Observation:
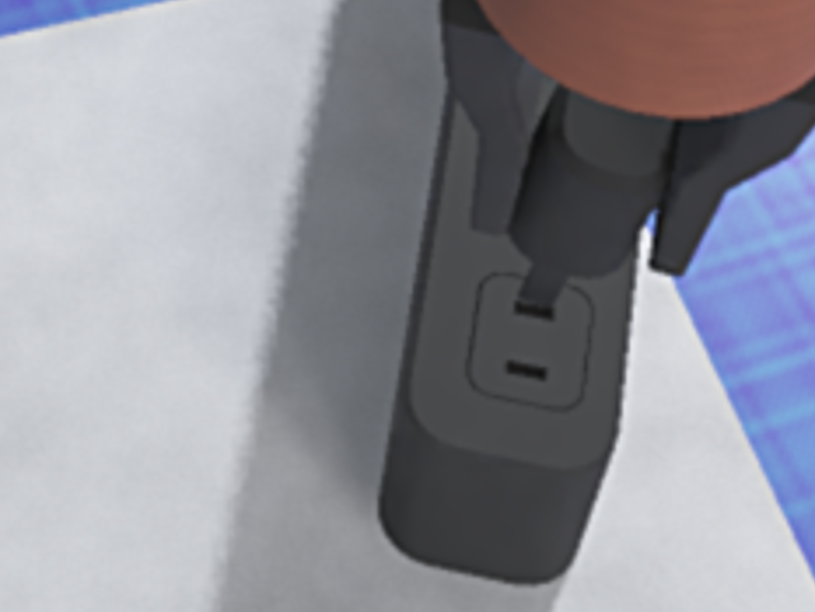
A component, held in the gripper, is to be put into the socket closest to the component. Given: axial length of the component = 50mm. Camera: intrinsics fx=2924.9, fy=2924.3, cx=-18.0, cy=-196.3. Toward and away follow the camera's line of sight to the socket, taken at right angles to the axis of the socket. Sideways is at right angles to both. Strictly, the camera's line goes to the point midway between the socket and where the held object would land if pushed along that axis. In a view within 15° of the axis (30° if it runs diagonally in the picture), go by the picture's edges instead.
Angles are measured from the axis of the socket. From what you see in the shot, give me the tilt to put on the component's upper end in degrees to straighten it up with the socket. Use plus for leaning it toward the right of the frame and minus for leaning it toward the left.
-6°

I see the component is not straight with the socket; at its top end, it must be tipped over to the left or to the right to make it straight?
It must be tipped to the left.

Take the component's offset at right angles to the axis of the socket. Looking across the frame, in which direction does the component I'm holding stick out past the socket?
To the left.

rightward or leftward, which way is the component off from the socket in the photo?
leftward

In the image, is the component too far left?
Yes
